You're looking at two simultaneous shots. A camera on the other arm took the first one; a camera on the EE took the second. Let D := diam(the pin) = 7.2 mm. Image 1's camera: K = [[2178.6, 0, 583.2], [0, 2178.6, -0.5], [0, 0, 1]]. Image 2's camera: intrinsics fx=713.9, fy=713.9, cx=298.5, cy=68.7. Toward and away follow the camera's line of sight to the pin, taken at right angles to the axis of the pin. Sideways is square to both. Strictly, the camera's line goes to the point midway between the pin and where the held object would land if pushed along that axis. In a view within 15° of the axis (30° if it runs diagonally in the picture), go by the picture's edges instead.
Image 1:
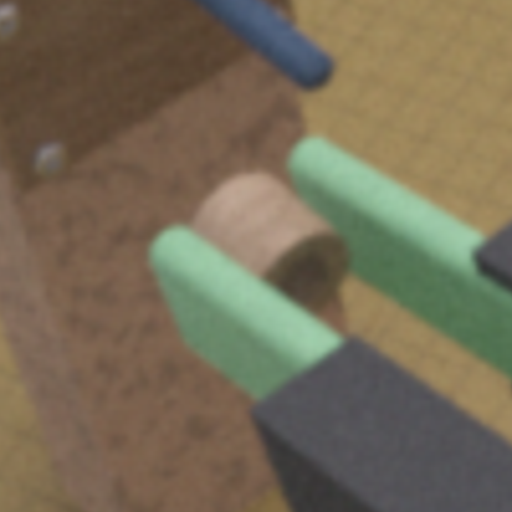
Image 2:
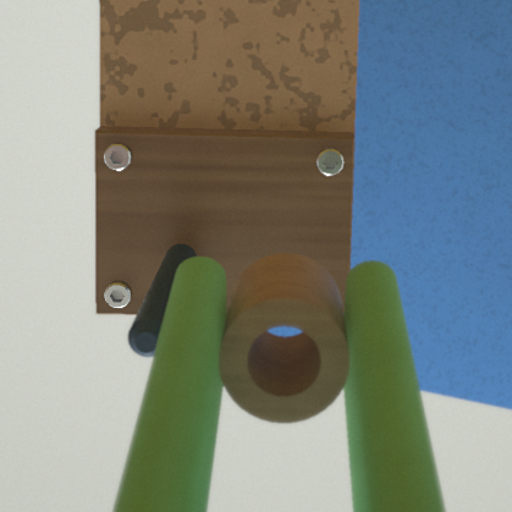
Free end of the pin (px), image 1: (323, 79)
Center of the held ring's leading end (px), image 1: (235, 221)
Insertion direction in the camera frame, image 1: [-0.67, -0.47, 0.57]
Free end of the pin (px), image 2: (146, 342)
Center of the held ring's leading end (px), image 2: (285, 306)
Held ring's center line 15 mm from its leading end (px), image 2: (284, 353)
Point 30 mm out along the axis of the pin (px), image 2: (98, 456)
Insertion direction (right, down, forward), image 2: [-0.01, -0.11, 0.99]
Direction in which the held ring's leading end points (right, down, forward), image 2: [-0.01, -0.11, 0.99]
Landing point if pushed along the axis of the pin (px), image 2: (286, 290)
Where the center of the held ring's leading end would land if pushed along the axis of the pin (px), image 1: (212, 200)
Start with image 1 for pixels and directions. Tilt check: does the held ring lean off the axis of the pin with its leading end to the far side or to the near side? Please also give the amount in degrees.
0.0°
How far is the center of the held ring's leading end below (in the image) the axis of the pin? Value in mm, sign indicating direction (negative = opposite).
25.7
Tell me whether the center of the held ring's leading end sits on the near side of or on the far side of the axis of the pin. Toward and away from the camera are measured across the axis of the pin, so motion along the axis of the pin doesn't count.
Near side
